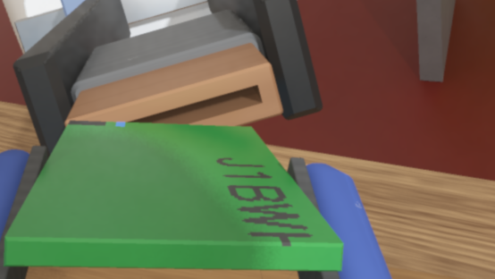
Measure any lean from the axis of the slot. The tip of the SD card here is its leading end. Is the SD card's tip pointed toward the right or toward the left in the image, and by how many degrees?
Toward the left, 2.0°
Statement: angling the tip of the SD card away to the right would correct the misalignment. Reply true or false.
true
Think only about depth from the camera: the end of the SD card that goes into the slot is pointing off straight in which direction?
Away from the camera
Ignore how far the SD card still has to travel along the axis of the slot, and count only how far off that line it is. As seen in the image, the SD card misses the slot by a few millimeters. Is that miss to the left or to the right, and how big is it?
To the left, 2 mm
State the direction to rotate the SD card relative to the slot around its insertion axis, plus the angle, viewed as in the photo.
counterclockwise, 19.2°
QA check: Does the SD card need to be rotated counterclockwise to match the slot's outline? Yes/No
Yes
